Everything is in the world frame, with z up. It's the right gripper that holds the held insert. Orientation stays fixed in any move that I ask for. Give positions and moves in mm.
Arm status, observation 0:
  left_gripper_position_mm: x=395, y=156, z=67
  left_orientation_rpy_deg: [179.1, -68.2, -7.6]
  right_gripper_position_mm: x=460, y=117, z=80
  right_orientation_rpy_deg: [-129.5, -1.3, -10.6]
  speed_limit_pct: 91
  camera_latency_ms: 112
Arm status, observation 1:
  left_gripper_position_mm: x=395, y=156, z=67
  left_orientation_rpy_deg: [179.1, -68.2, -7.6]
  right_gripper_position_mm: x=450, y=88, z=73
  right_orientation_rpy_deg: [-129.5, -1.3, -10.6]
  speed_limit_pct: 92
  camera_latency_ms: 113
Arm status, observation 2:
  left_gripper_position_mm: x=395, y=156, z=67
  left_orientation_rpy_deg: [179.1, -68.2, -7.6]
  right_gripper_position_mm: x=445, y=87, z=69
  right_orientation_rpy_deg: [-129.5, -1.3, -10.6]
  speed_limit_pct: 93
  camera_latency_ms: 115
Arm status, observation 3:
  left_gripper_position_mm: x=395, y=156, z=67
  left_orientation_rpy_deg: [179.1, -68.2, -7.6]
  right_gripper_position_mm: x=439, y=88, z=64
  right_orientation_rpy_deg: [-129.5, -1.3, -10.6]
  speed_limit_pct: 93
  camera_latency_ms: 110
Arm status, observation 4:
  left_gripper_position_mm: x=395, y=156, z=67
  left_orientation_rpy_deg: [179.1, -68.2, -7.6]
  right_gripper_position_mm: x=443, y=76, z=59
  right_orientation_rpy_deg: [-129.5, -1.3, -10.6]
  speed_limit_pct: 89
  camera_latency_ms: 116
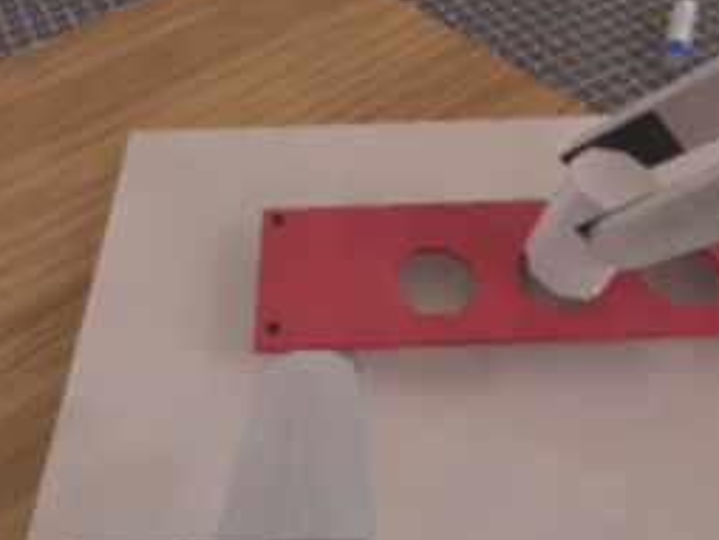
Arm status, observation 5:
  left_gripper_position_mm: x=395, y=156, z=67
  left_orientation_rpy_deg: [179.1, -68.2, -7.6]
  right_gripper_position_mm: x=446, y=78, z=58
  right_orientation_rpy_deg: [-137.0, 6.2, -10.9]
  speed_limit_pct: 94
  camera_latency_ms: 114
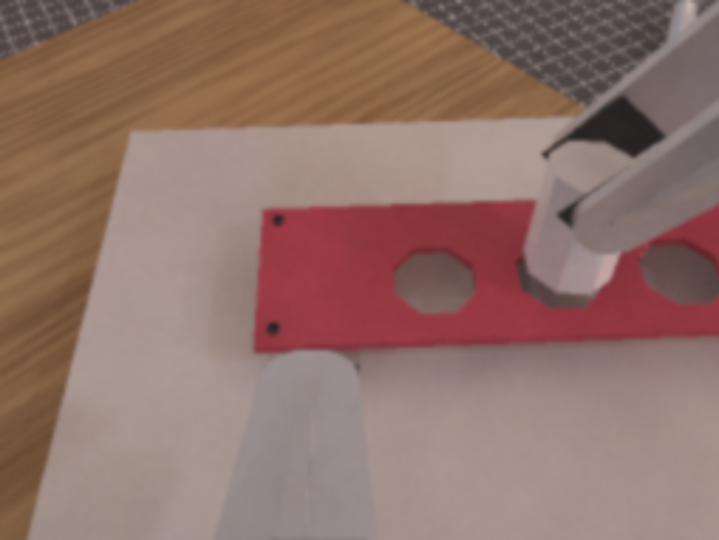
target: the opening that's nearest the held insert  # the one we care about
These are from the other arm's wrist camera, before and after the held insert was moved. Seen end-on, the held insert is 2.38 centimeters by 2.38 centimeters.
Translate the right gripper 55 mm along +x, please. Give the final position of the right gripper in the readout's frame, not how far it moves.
x=501, y=78, z=58
